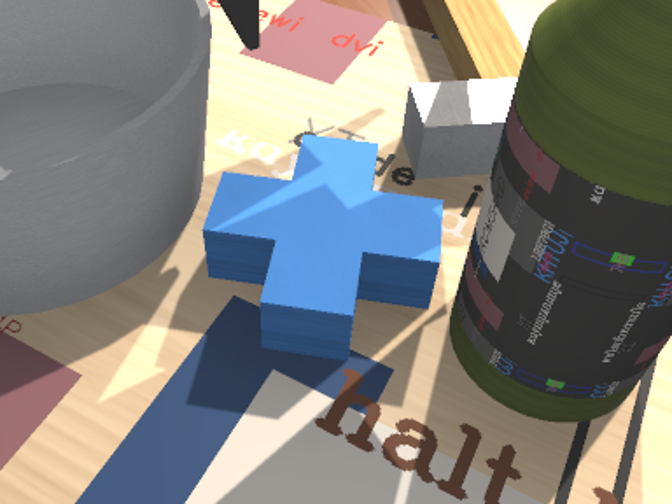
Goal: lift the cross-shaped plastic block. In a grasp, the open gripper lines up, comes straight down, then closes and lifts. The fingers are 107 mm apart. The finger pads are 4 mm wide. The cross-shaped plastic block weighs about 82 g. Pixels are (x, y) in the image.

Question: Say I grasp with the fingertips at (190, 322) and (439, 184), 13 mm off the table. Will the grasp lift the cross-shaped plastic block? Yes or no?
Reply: Yes
